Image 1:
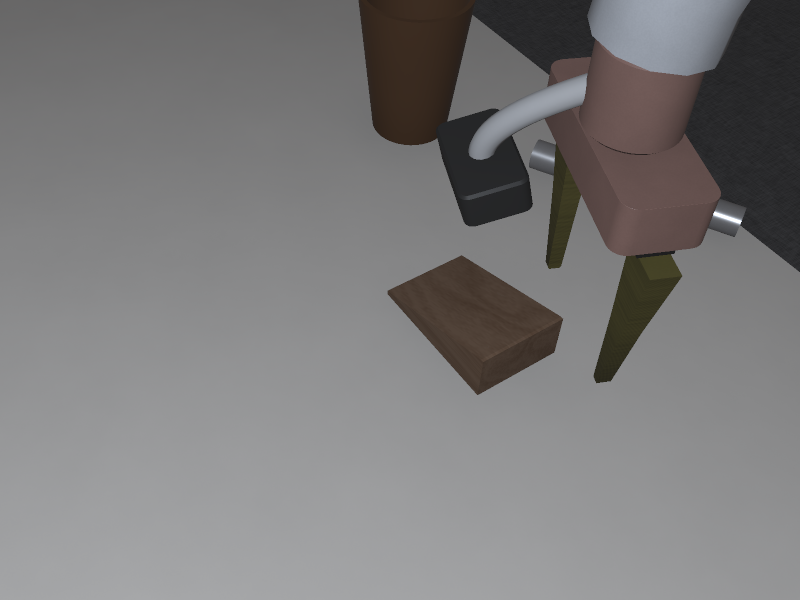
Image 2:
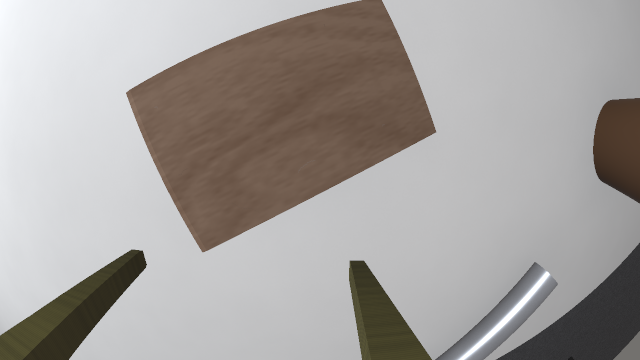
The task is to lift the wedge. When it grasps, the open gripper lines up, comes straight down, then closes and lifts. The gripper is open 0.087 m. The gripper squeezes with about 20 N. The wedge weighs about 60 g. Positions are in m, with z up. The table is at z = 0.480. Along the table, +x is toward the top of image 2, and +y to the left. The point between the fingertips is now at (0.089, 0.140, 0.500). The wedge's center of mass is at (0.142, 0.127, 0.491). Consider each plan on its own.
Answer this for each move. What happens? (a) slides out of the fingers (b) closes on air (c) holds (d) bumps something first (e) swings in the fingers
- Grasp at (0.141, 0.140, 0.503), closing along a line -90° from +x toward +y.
a
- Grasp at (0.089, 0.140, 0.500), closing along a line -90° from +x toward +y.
b
